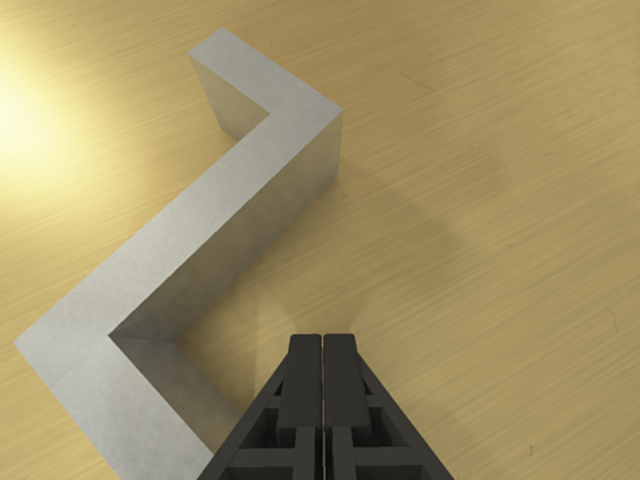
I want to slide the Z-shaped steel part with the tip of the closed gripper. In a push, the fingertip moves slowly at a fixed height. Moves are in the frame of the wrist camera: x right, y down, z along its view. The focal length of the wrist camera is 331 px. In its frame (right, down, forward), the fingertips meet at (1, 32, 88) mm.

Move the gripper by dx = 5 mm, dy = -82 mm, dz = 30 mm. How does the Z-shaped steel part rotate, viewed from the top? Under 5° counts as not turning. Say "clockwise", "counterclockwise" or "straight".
counterclockwise

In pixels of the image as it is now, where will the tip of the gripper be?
(335, 97)

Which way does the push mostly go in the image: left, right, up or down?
up

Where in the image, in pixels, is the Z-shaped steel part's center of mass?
(219, 235)

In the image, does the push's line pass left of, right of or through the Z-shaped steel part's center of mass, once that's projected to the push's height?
Right of it
